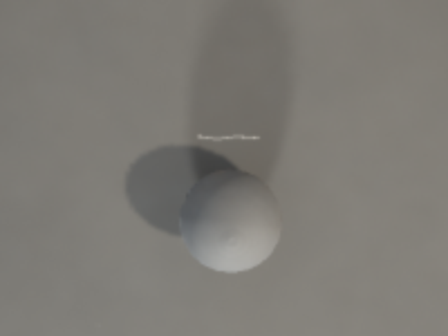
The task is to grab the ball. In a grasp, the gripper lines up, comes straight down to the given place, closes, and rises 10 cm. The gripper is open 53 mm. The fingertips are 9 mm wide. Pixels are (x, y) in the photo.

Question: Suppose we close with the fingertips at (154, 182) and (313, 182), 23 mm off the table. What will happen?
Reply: It slips out as the fingers close.
